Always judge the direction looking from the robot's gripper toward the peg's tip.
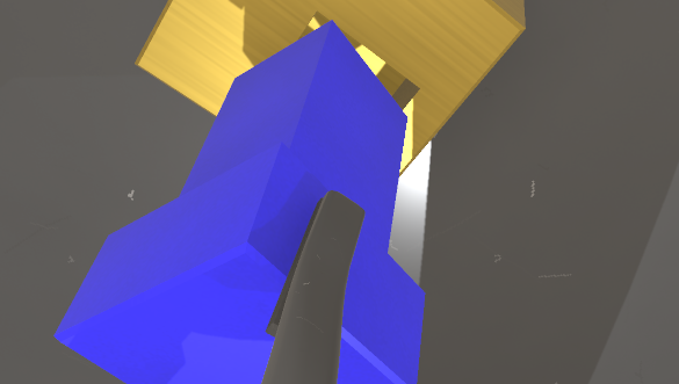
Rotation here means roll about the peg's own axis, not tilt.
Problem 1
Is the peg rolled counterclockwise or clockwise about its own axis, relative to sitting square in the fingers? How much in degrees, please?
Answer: Clockwise, 20°
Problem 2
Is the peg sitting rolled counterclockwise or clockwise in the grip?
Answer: Clockwise
